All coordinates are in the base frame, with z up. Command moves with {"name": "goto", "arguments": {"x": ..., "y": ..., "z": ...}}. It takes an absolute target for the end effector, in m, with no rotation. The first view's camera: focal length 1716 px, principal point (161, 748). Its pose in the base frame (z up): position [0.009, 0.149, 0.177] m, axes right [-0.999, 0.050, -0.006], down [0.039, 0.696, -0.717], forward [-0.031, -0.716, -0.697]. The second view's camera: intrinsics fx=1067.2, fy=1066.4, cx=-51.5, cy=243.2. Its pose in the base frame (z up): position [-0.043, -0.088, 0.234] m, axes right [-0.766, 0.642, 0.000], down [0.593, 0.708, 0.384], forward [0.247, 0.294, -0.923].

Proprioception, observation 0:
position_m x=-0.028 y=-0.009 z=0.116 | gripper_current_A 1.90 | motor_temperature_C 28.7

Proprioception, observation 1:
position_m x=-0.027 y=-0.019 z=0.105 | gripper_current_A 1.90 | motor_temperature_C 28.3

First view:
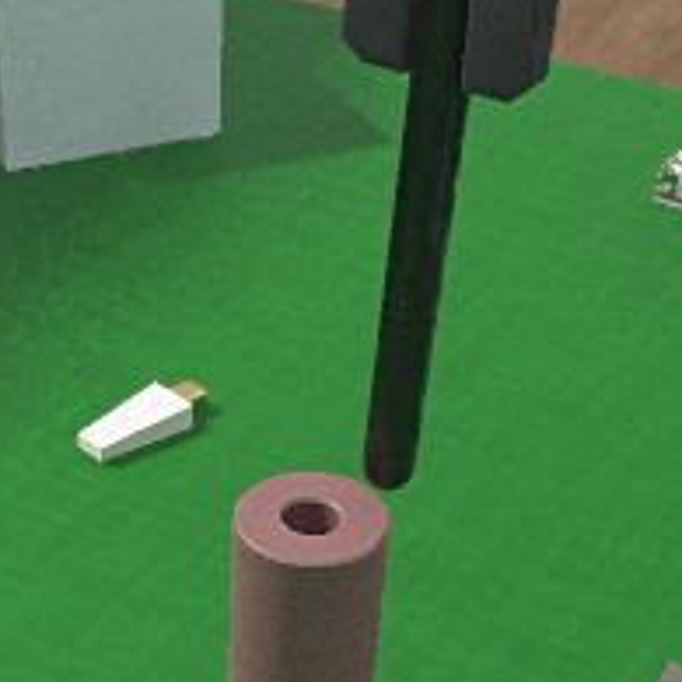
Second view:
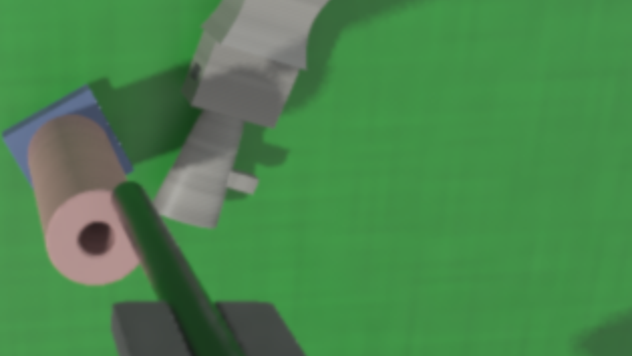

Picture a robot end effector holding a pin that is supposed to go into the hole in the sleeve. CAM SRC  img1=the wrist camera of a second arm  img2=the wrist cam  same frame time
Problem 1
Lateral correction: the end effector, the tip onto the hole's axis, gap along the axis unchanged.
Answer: {"name": "goto", "arguments": {"x": -0.018, "y": -0.015, "z": 0.105}}

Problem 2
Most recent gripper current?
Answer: 1.90 A

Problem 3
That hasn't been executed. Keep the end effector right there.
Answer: {"name": "goto", "arguments": {"x": -0.027, "y": -0.019, "z": 0.105}}

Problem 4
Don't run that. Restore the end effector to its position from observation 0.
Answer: {"name": "goto", "arguments": {"x": -0.028, "y": -0.009, "z": 0.116}}
